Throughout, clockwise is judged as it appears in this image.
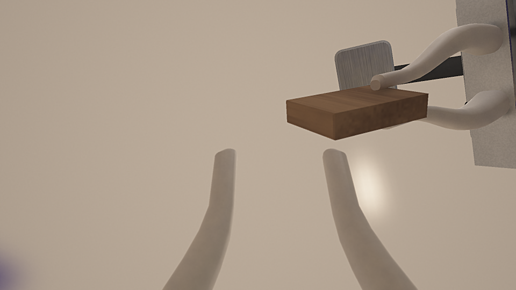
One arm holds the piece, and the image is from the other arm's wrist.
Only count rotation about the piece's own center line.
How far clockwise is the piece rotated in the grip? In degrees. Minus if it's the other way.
+11.9
